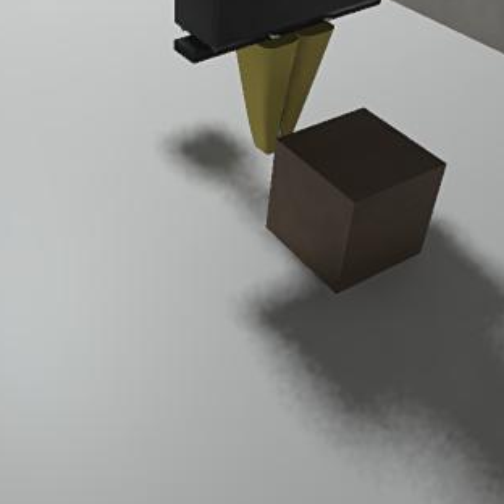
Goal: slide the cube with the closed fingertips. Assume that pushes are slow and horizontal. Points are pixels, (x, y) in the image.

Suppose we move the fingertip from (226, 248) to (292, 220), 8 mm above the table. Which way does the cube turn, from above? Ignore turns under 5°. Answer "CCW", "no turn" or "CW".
CW
